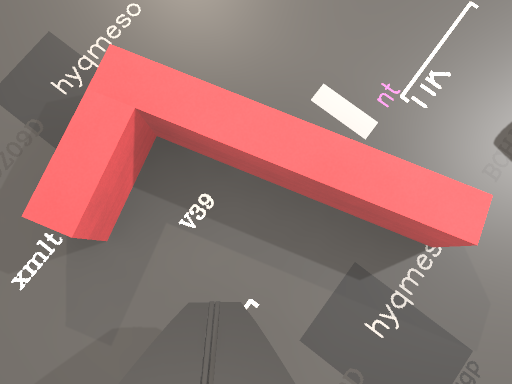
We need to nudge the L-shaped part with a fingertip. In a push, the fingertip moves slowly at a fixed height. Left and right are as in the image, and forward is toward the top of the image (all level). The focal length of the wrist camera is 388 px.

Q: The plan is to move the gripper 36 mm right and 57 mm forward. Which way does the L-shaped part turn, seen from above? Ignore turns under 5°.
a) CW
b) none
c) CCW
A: c
